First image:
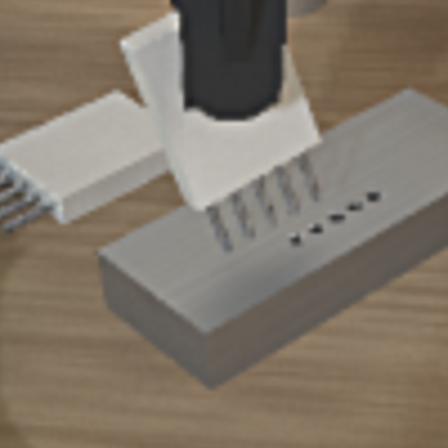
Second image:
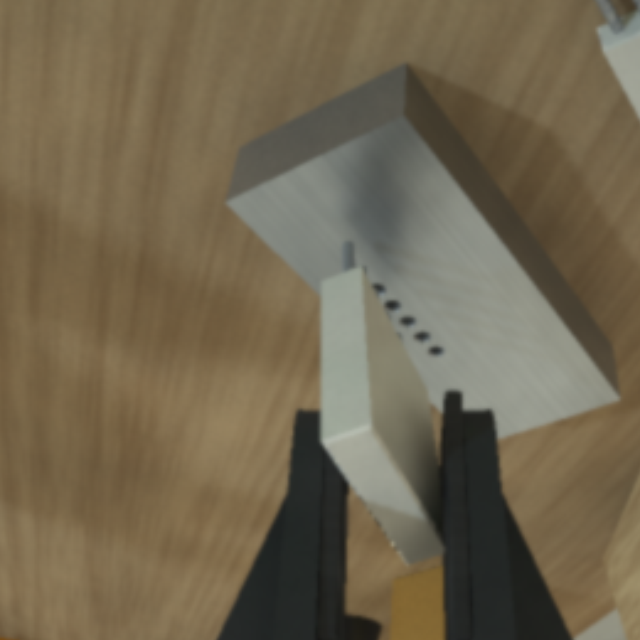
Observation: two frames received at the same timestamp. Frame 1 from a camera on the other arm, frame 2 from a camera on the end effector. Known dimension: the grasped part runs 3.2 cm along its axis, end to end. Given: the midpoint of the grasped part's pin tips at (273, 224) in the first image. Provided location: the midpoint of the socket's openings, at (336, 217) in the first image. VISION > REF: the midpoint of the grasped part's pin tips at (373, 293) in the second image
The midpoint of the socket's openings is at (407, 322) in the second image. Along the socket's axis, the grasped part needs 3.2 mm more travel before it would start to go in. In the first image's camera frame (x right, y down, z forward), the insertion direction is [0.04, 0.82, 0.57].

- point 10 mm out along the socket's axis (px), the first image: (333, 155)
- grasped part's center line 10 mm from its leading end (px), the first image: (249, 161)
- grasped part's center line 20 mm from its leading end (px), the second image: (382, 410)
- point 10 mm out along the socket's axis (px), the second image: (405, 387)
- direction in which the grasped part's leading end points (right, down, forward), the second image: [-0.07, -0.49, 0.87]
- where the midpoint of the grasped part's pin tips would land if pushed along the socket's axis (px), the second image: (374, 273)
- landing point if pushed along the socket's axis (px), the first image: (274, 243)
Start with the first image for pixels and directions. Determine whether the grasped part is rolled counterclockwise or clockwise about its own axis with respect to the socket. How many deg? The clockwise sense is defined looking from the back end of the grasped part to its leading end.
10 deg clockwise
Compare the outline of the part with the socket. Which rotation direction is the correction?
Counterclockwise
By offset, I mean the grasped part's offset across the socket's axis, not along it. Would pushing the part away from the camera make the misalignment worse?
No
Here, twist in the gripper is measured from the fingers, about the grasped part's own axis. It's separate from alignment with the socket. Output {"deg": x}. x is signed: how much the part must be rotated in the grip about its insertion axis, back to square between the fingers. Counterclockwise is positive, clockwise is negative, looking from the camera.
{"deg": -23}
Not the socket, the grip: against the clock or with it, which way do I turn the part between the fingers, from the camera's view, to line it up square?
with
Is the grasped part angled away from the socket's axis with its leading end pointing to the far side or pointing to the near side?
near side
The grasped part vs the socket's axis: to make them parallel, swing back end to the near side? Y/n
yes
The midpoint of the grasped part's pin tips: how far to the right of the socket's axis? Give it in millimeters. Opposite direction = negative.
-8.4
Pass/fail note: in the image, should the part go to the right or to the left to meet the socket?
To the right
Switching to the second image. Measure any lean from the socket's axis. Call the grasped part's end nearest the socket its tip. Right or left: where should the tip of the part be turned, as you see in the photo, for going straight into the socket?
right
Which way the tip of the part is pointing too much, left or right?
It points too much to the left.
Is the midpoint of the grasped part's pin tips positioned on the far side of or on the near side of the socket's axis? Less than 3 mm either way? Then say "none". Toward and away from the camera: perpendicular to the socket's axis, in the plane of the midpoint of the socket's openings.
near side
